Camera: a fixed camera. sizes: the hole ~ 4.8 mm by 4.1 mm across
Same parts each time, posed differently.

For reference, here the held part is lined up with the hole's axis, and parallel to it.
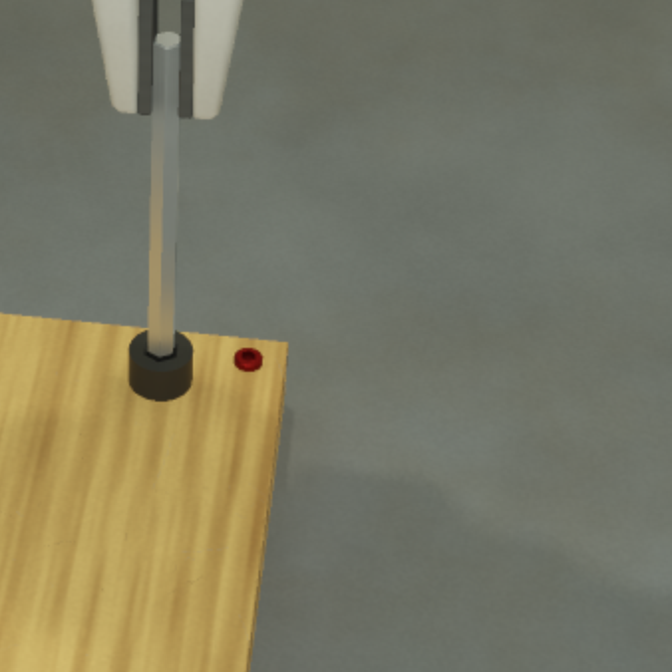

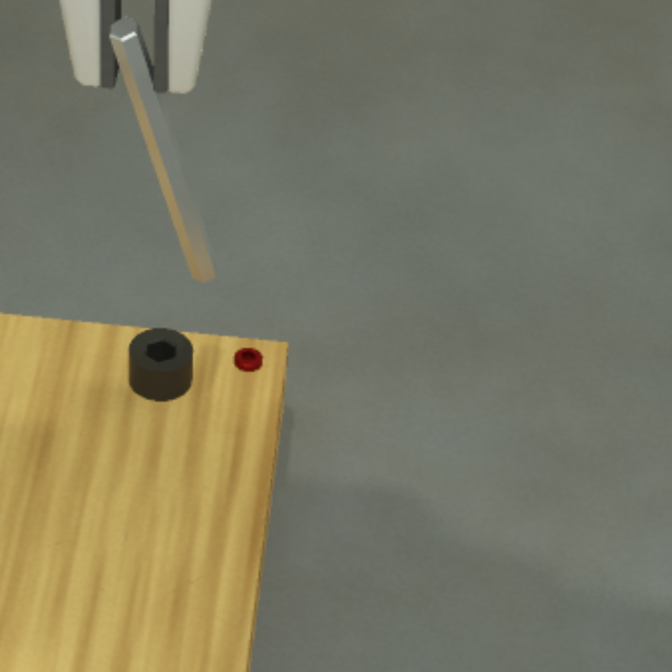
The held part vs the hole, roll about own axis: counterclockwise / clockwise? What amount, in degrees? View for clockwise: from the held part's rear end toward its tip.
0°
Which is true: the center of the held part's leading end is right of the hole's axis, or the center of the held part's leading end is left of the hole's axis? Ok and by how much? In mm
6.1 mm right
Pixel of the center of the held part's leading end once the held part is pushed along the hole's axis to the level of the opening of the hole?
(203, 311)
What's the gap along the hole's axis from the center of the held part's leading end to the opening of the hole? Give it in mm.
7.8 mm

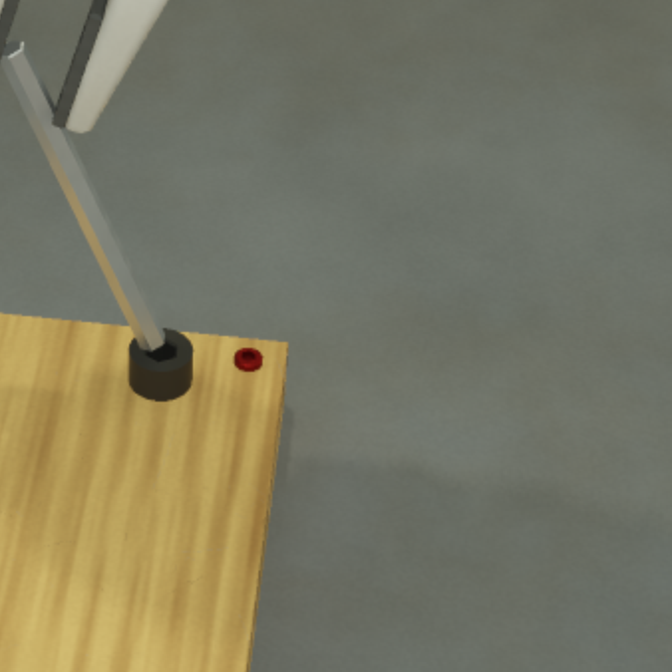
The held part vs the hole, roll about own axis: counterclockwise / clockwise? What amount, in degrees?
5° counterclockwise
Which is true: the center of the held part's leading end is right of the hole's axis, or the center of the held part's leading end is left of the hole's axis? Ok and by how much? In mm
1.1 mm left
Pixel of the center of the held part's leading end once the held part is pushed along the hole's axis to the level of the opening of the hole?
(153, 346)
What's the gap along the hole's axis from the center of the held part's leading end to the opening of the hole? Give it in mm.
0.7 mm
